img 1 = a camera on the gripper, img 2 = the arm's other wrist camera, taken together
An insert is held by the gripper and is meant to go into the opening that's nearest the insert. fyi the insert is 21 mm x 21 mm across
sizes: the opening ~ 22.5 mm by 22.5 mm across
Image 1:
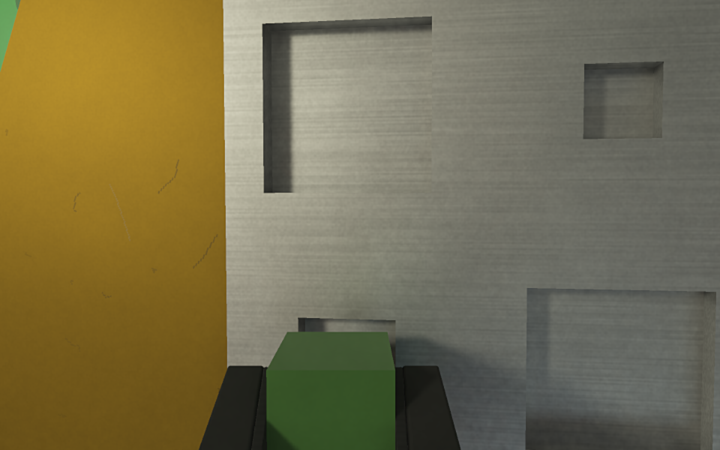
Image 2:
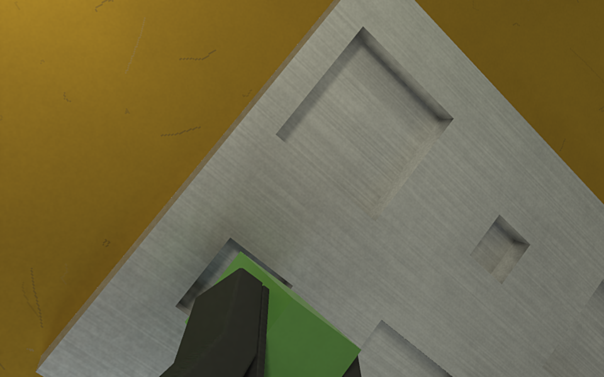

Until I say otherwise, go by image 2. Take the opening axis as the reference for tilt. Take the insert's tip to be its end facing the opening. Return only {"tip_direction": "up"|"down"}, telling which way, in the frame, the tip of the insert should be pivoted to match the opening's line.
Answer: {"tip_direction": "down"}
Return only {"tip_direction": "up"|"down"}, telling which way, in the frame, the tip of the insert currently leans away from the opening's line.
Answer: {"tip_direction": "up"}
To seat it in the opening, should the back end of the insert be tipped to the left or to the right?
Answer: left
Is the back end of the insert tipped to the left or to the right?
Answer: right
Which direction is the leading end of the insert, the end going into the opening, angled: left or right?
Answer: left
